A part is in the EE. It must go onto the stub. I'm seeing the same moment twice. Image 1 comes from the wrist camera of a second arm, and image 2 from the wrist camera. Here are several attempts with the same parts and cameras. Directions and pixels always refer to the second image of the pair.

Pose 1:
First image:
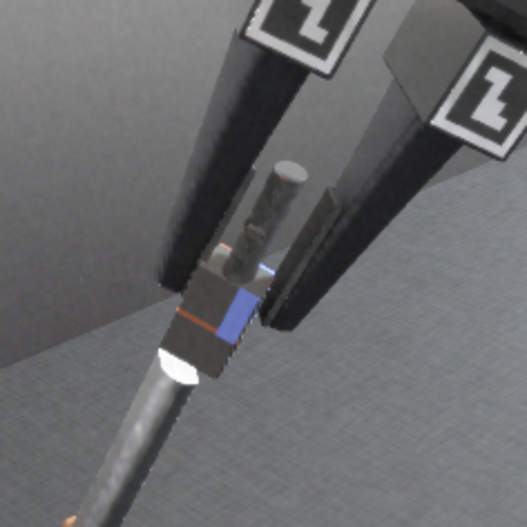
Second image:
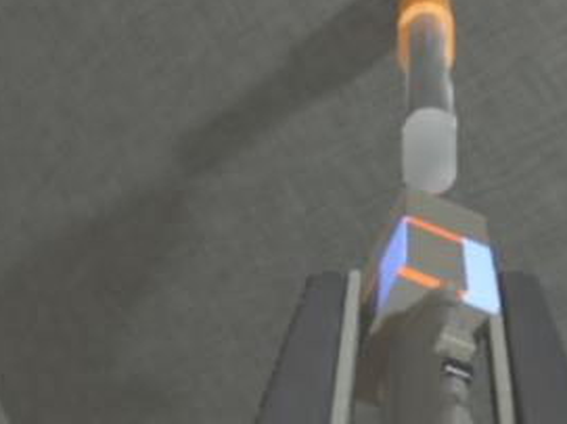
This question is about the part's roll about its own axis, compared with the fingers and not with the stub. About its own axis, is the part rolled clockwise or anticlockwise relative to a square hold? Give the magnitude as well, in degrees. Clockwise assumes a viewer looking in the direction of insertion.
clockwise, 24°

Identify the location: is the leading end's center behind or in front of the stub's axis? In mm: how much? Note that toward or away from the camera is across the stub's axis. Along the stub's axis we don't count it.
behind, 11.8 mm

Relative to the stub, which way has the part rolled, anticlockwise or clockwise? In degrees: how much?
clockwise, 24°

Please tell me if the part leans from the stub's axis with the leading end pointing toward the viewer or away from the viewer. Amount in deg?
0°

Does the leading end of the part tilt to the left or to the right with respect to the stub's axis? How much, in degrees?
0°
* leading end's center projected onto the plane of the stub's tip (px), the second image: (418, 216)
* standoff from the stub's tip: 10.6 mm

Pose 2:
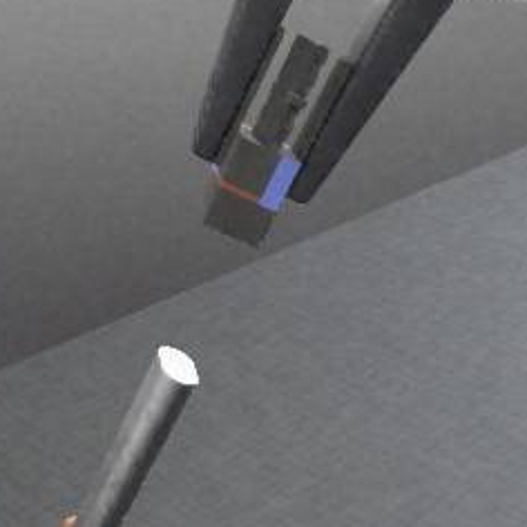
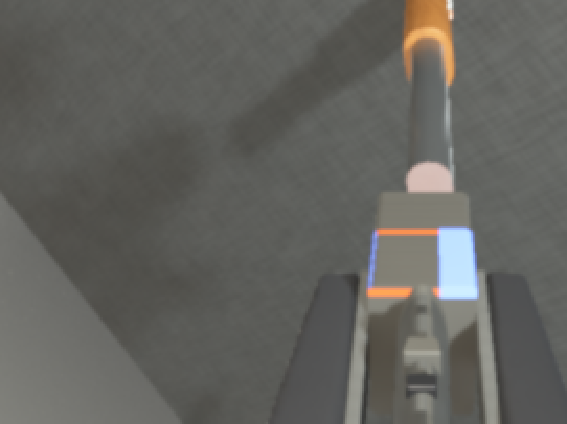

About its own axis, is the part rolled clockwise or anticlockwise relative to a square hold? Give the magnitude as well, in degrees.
0°

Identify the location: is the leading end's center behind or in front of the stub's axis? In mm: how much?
in front, 14.2 mm

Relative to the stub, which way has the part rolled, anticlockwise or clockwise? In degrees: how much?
clockwise, 7°

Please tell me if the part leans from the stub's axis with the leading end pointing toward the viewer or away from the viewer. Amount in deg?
away, 3°

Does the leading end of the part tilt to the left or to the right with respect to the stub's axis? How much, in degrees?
0°
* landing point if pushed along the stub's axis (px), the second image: (423, 134)
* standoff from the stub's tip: 30.2 mm

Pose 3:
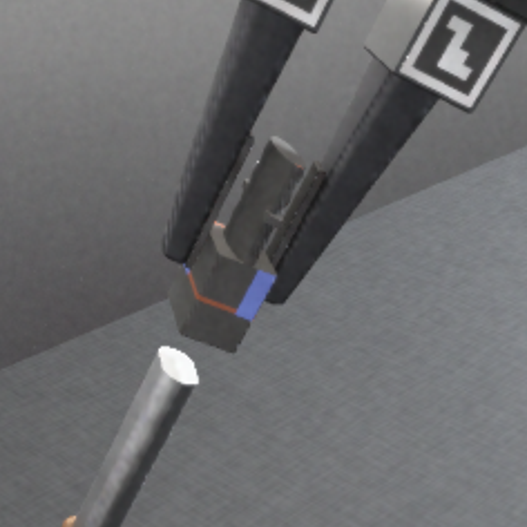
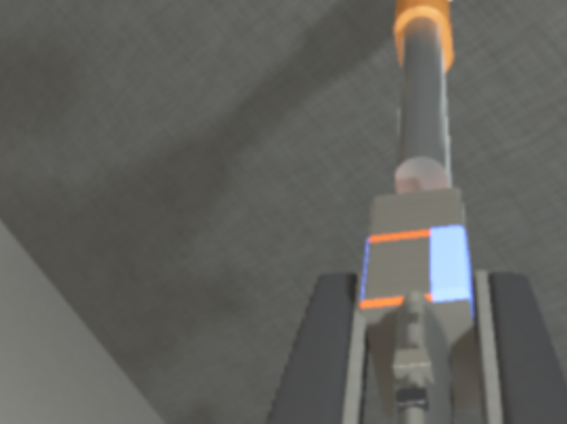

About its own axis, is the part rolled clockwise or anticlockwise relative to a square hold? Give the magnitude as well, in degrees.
anticlockwise, 8°

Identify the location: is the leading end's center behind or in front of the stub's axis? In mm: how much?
0.0 mm

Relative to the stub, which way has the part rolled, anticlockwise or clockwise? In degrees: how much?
0°

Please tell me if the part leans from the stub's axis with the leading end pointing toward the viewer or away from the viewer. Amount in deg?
0°

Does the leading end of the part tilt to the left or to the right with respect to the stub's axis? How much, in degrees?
0°
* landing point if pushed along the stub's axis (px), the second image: (424, 195)
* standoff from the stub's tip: 11.5 mm
